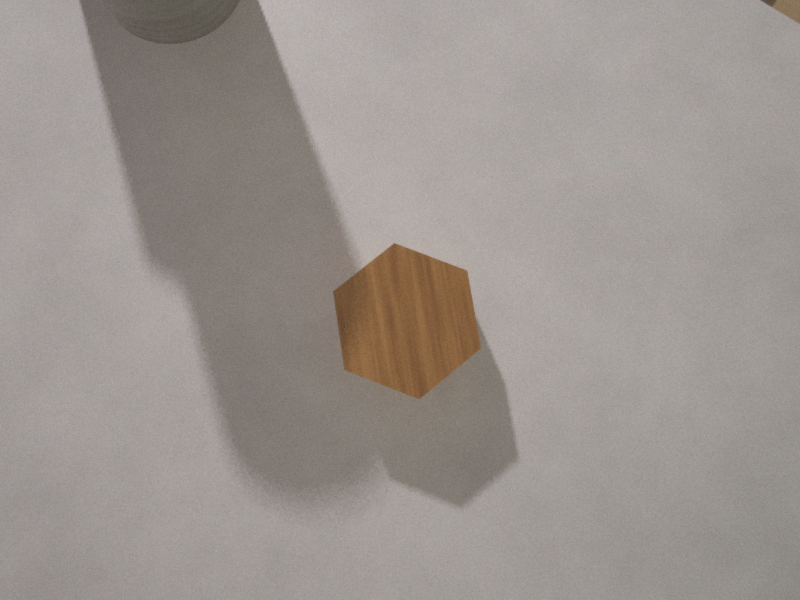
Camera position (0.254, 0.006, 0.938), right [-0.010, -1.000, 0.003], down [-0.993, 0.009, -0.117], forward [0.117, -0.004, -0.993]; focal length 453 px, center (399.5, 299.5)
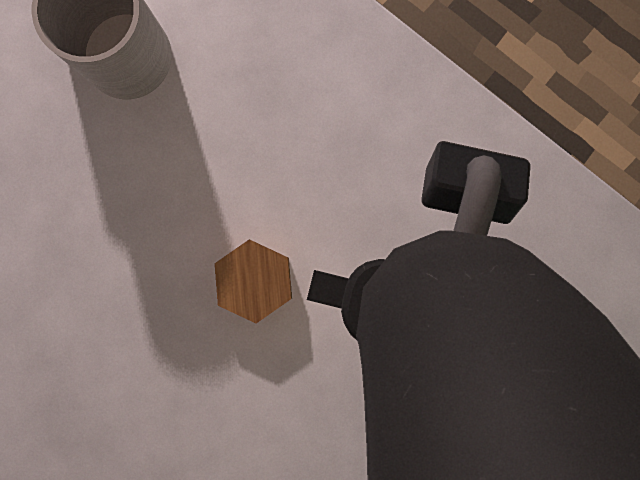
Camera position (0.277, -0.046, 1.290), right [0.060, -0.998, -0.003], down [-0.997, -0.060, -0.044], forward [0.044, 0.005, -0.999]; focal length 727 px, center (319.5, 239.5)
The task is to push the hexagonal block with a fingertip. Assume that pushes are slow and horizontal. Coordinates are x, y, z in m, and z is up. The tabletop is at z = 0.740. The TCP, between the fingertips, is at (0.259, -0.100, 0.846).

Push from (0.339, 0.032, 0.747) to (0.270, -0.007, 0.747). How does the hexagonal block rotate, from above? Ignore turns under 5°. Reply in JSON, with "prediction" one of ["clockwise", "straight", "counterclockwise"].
{"prediction": "clockwise"}
